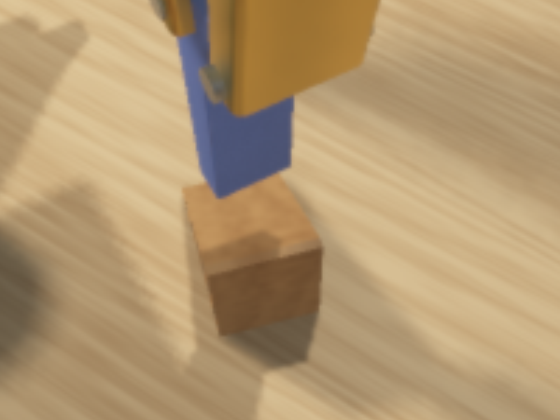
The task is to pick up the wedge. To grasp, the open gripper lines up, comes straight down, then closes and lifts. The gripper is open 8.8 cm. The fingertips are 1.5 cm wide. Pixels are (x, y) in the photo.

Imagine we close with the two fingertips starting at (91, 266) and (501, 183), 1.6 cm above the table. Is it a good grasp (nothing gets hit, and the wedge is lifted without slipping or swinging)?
Yes
